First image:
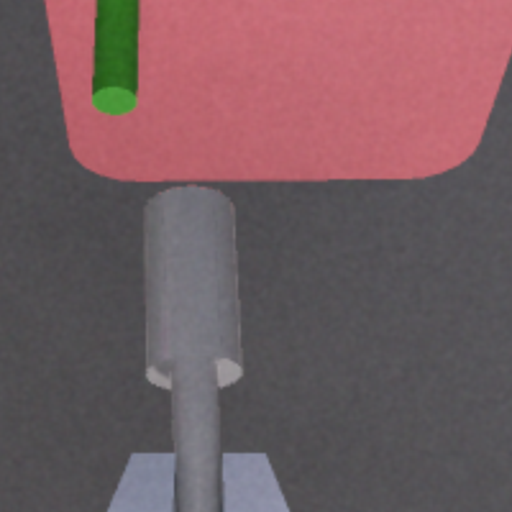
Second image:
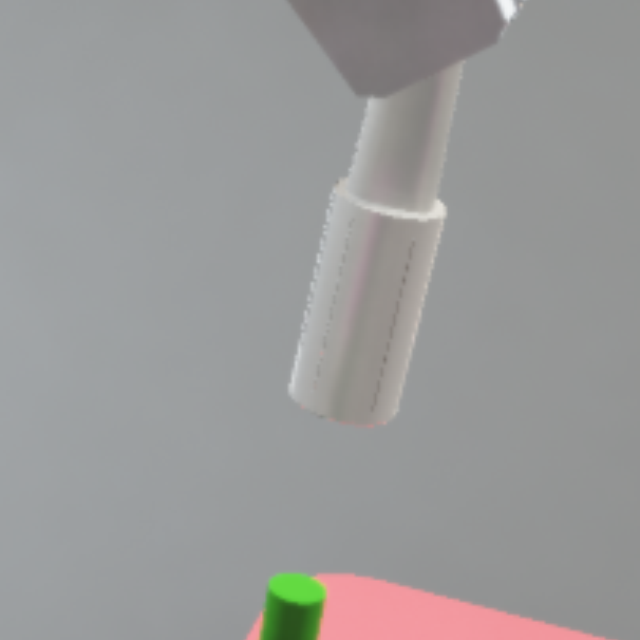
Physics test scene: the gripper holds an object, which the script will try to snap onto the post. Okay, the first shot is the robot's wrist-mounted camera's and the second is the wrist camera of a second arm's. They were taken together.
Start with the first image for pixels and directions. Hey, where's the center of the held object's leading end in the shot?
(188, 207)

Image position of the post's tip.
(114, 101)

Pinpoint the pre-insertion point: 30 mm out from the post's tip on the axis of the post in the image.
(107, 320)

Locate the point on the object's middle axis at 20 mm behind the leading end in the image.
(194, 368)

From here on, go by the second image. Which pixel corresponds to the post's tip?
(297, 588)

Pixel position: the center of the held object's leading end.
(342, 402)

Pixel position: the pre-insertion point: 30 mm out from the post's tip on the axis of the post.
(350, 295)

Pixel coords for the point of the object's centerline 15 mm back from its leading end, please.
(376, 255)

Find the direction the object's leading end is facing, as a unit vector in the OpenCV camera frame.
[-0.22, 0.87, 0.44]

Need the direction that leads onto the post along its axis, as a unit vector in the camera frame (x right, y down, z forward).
[-0.18, 0.87, 0.46]

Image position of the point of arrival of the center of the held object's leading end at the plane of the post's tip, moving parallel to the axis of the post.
(316, 546)

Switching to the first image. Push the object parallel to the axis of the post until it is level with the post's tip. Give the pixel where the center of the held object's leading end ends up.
(188, 98)

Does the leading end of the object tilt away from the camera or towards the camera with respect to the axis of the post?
Towards

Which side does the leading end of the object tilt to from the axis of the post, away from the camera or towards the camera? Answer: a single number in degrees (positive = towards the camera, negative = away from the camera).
2

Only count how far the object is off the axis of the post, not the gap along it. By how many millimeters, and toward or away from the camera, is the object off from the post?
1 mm toward the camera.

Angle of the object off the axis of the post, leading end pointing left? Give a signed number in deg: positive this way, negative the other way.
1

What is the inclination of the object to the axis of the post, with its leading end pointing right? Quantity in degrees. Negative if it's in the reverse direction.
-1

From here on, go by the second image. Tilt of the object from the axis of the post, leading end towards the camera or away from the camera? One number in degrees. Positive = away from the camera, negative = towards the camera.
-1
